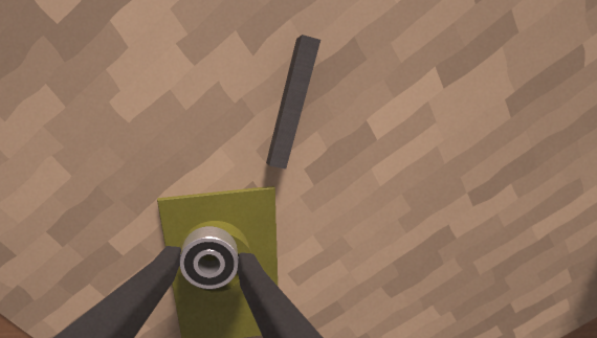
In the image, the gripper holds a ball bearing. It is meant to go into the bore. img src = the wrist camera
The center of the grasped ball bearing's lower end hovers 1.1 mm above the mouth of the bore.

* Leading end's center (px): (209, 251)
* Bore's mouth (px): (216, 268)
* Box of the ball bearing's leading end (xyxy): [182, 226, 237, 275]
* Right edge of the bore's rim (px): (242, 266)
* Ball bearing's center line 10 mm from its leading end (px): (209, 261)
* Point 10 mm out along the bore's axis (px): (217, 278)
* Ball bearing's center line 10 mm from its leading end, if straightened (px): (210, 260)
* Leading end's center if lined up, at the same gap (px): (216, 270)
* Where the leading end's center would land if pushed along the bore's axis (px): (209, 250)

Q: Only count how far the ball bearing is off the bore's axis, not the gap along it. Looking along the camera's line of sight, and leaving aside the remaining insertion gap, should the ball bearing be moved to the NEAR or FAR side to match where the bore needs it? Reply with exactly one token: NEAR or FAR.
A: FAR

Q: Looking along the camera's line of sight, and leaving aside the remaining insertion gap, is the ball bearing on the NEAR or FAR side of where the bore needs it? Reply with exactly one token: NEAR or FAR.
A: NEAR
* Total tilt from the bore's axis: 4°
